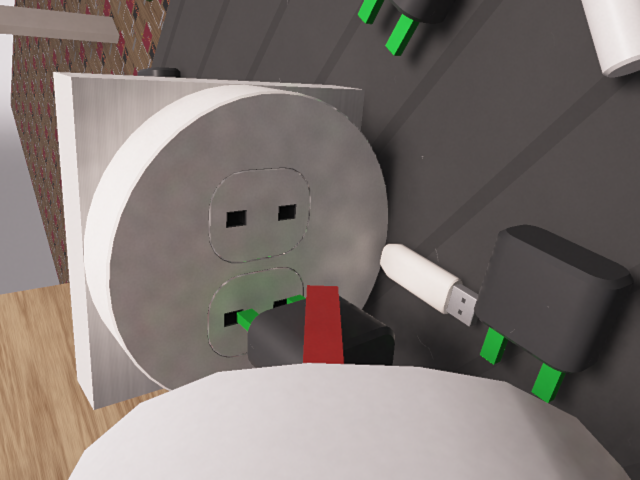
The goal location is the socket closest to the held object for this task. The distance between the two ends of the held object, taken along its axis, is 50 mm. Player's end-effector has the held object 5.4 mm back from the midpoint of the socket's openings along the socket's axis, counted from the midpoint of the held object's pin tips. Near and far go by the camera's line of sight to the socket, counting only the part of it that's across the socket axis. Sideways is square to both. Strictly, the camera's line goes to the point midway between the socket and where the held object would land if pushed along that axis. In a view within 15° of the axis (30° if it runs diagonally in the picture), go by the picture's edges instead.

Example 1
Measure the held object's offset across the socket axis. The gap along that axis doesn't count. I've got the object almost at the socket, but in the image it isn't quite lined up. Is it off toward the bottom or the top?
top
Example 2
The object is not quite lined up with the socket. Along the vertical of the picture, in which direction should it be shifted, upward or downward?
Downward
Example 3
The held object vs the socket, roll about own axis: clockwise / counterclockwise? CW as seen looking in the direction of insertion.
Counterclockwise
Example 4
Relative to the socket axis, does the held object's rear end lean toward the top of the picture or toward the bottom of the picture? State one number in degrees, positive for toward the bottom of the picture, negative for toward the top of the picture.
1
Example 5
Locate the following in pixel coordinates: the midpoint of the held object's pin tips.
(269, 307)
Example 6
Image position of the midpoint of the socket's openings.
(258, 311)
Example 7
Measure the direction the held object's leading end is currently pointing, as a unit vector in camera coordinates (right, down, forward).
[-0.59, -0.31, 0.74]
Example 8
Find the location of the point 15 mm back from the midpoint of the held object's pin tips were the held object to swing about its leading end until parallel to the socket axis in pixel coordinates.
(291, 323)
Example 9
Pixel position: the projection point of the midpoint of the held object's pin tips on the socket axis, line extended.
(265, 317)
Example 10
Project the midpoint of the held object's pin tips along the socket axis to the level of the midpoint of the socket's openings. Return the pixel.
(261, 301)
